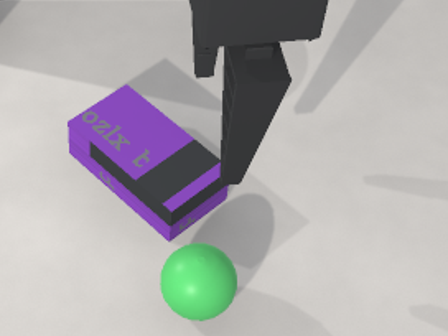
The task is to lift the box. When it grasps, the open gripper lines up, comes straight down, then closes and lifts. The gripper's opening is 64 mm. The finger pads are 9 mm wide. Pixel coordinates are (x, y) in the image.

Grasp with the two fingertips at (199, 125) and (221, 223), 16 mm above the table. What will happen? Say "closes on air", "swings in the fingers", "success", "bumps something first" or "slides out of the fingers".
slides out of the fingers
